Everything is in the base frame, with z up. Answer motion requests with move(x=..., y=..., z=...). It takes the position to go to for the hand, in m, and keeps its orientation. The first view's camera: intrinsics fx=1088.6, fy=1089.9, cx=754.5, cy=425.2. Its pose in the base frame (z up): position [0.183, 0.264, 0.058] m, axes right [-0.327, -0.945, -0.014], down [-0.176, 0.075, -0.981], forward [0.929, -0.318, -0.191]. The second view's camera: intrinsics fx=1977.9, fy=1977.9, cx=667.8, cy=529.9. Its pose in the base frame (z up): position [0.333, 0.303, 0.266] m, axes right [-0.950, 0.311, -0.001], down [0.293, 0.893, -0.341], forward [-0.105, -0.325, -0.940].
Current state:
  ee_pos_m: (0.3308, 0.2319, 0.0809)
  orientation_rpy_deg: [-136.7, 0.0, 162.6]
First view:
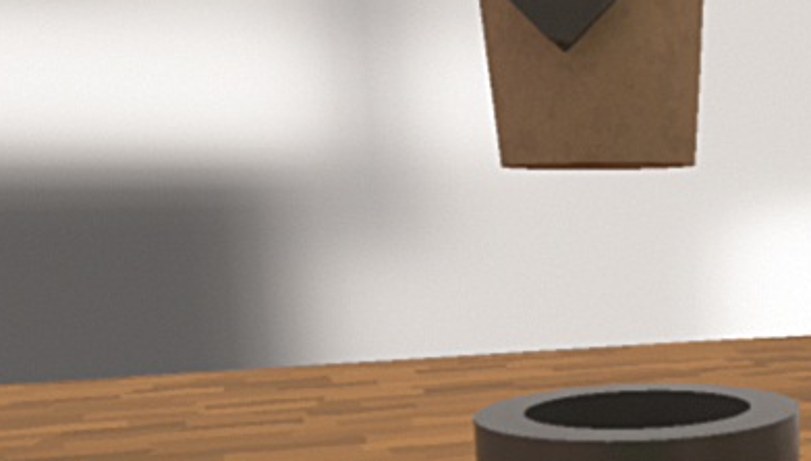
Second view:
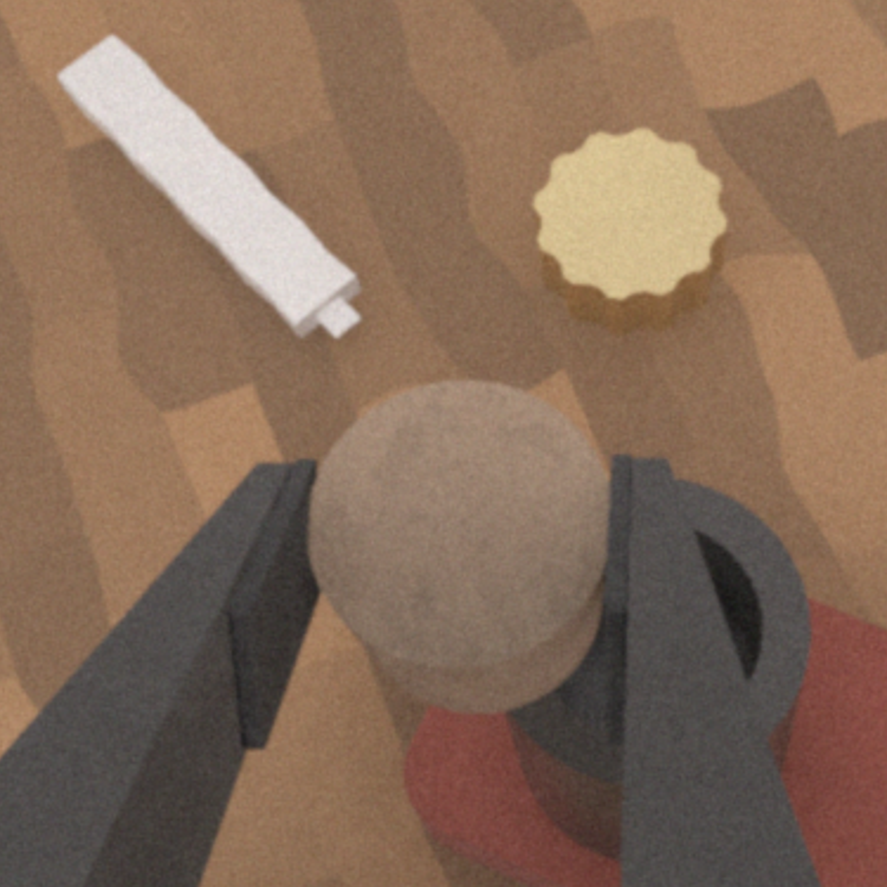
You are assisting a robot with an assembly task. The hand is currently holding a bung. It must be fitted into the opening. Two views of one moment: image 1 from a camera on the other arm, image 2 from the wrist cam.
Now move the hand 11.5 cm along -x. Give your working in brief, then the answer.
Now at (0.3308, 0.2319, 0.0809)
Move by (-0.1150, 0.0000, 0.0000)
x: 0.3308 - 0.1150 = 0.2158
y: 0.2319 + 0.0000 = 0.2319
z: 0.0809 + 0.0000 = 0.0809
=> move(x=0.2158, y=0.2319, z=0.0809)
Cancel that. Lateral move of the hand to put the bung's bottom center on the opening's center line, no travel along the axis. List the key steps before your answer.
Now at (0.3308, 0.2319, 0.0809)
Move by (-0.0185, 0.0000, 0.0000)
x: 0.3308 - 0.0185 = 0.3123
y: 0.2319 + 0.0000 = 0.2319
z: 0.0809 + 0.0000 = 0.0809
=> move(x=0.3123, y=0.2319, z=0.0809)
